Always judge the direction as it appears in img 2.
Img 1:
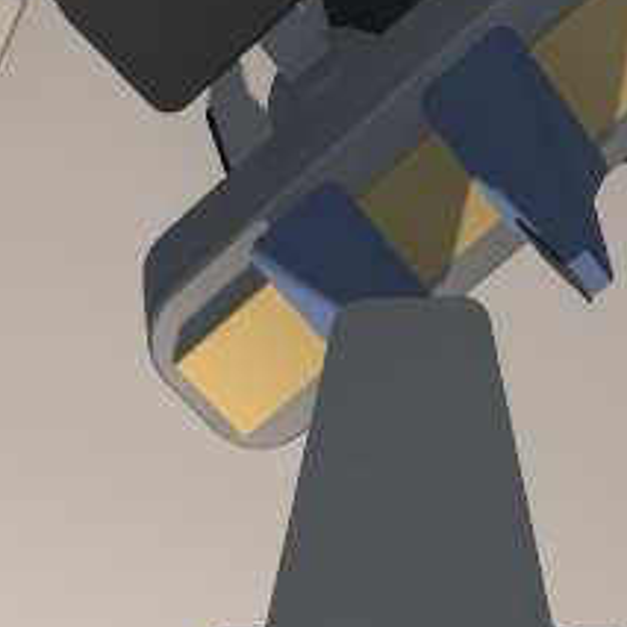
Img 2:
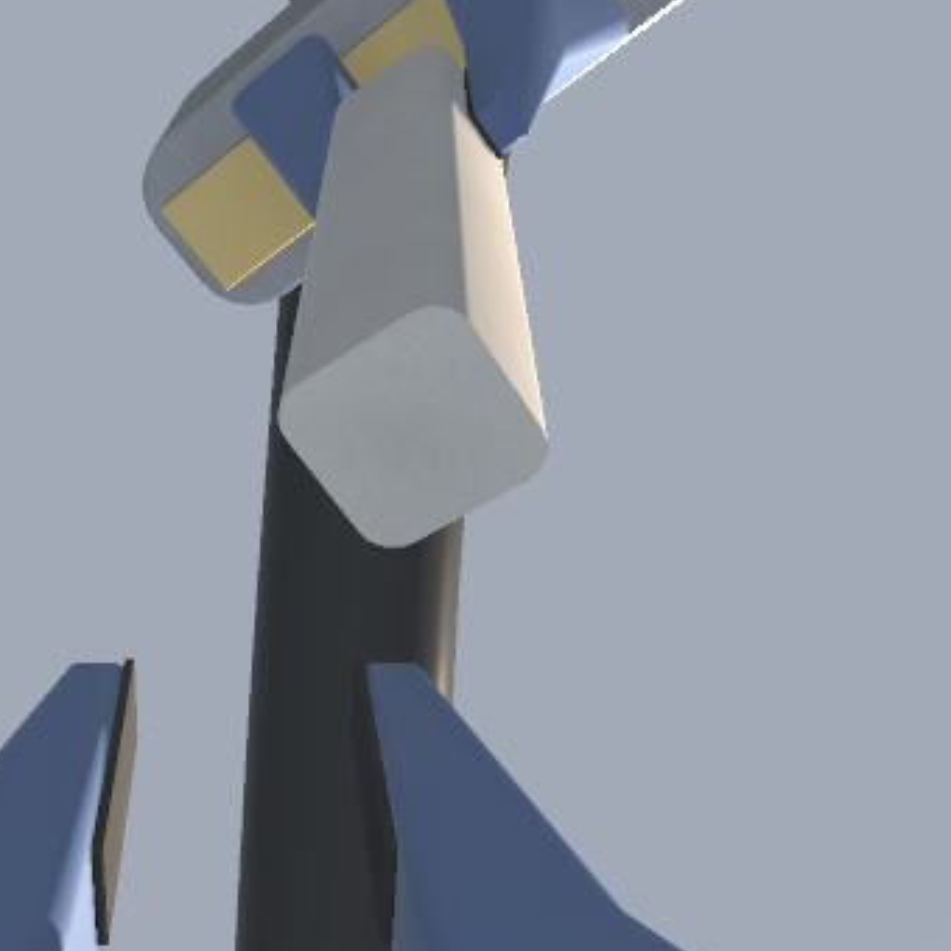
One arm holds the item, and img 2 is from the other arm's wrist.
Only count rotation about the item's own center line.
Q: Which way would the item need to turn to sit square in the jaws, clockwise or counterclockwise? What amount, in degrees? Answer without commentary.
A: 2° counterclockwise
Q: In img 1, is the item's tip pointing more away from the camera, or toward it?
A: away
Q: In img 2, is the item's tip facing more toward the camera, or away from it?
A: toward
